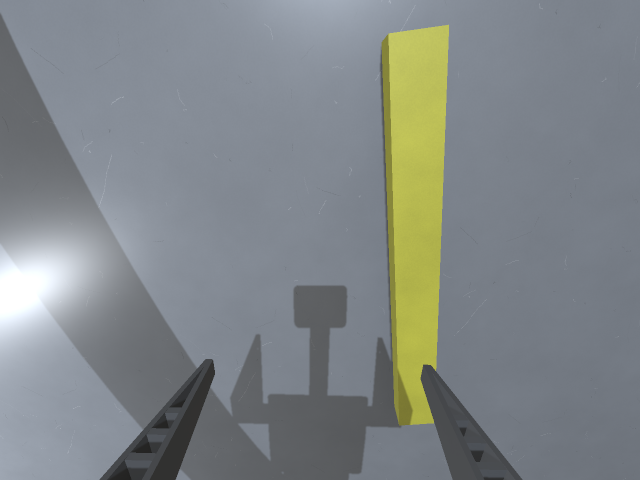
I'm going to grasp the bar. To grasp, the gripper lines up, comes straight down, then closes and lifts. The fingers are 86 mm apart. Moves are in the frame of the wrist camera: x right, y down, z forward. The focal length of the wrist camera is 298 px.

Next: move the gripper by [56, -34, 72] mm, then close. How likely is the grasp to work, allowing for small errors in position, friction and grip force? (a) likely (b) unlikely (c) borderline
a

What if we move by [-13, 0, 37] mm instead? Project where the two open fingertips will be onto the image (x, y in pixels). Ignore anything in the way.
[213, 337] and [373, 341]

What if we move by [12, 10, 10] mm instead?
[248, 379] and [440, 384]

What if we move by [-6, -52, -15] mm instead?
[184, 241] and [420, 247]

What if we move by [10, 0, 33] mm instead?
[255, 340] and [419, 344]
